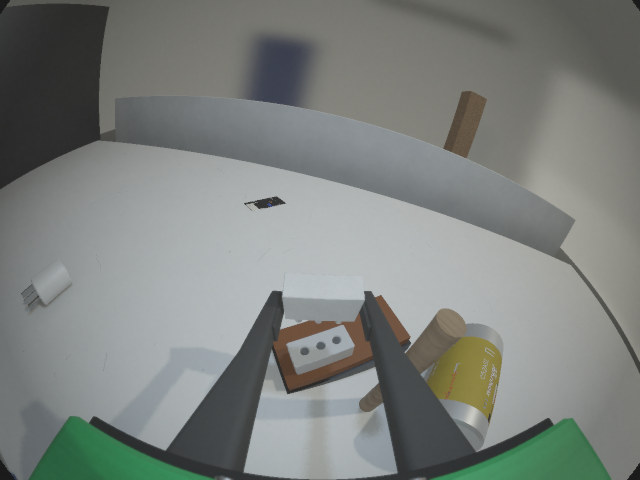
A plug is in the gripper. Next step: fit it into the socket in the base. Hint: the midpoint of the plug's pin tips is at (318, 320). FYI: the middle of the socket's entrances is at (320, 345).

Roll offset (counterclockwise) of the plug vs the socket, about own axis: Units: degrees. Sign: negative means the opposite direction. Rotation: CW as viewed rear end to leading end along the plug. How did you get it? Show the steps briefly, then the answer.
Across its leading end, its midline runs from (294, 318) to (341, 320)
Matched to the socket, that would run from (296, 327) to (339, 312)
So it's rolled about 22° clockwise
So: -22
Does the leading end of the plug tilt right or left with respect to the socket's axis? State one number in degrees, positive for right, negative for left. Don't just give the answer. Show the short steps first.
Leading end at (318, 320)
30 mm back along its center line: (322, 297)
If it were straight, that would be at (317, 289)
The difference has a component of 4.2 px right
At about 2.0 px/mm, that's 4.2 / 2.0 = 2.1 mm
Its rear end leans asin(2.1 / 30) = 4° that way, so its leading end points left
So: -4
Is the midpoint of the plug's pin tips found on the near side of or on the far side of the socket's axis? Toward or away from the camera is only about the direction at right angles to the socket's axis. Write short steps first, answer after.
Leading end at (318, 320), socket at (320, 345)
Gap along the axis ≈ 30.7 mm
Pushed straight in, it lands at (319, 342)
Its miss has a component of 2.9 px to the far side
Scale that way ≈ 1.25 px/mm
Offset = 2.9 / 1.25 = 2.3 mm
So: Far side
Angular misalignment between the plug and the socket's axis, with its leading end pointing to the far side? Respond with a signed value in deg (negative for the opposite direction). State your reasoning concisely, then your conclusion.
If it were straight, the plug would be seen about 32° from end-on
It's seen about 22° from end-on
Its rear end leans 32 - 22 = 10° to the near side, so its leading end points to the far side
So: 10
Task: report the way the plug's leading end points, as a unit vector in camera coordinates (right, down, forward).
[-0.07, 0.66, 0.75]
